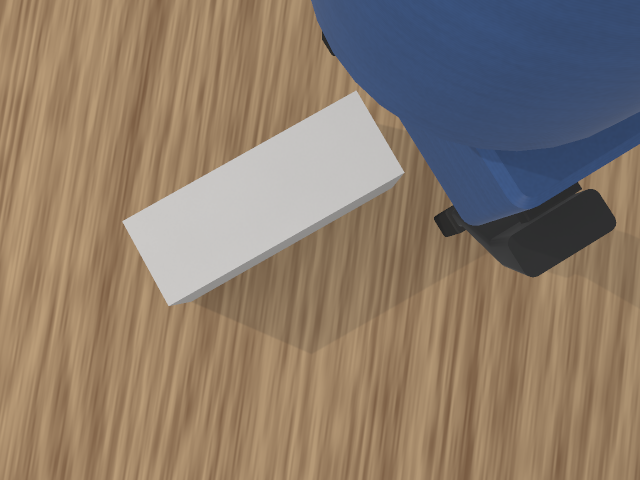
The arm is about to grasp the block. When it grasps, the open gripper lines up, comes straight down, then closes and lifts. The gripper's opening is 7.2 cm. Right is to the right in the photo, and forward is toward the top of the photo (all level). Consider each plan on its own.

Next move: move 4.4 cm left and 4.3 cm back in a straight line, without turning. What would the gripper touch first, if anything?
Nothing

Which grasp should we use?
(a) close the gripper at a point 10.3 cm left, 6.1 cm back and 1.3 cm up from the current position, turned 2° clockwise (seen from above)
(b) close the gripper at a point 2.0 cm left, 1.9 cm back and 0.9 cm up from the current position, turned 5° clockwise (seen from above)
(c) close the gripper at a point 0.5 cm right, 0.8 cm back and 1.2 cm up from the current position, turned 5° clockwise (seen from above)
(b)

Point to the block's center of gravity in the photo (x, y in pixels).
(268, 203)

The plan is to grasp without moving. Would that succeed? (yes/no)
no

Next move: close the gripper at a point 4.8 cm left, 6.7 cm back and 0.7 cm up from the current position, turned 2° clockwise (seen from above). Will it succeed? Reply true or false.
false

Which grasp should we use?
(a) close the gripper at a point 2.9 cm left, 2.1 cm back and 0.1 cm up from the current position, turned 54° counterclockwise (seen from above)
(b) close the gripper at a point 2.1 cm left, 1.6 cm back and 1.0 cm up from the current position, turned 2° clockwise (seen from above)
(b)

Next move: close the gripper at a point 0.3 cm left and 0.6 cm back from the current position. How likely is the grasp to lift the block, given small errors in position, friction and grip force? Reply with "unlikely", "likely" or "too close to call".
too close to call

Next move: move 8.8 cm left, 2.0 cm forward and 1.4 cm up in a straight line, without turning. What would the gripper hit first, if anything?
The block

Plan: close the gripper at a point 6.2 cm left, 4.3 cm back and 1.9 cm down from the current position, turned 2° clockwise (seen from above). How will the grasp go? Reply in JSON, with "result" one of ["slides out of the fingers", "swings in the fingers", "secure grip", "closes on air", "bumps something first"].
{"result": "bumps something first"}
